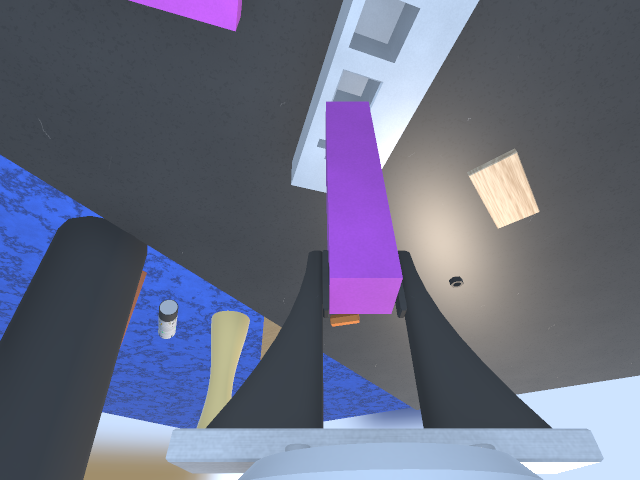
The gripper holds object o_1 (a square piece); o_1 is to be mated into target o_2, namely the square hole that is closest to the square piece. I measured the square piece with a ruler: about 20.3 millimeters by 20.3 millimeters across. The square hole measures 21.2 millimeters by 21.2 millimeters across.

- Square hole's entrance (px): (355, 95)
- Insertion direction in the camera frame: [-0.02, -0.77, 0.63]
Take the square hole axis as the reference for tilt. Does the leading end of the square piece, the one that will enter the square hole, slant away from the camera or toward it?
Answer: away
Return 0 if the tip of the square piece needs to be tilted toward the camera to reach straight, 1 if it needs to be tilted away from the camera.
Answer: 0
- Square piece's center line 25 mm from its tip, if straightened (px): (350, 151)
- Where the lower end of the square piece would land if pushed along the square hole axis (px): (342, 93)
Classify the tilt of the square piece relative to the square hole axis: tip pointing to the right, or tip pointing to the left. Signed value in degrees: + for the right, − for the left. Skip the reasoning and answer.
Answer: +1.0
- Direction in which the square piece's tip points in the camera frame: [0.00, -0.75, 0.66]
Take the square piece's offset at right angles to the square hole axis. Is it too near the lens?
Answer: Yes
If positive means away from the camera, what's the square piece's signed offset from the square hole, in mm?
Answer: -3 mm
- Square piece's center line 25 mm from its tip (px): (348, 150)
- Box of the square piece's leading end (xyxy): [325, 101, 368, 139]
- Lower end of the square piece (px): (346, 121)
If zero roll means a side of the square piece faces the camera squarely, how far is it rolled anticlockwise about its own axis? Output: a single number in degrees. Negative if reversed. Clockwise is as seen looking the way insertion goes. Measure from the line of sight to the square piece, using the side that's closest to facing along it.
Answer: -8.3
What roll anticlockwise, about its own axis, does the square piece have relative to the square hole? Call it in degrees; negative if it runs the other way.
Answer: +17.8
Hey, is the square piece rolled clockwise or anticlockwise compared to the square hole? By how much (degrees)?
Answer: 17.8° anticlockwise
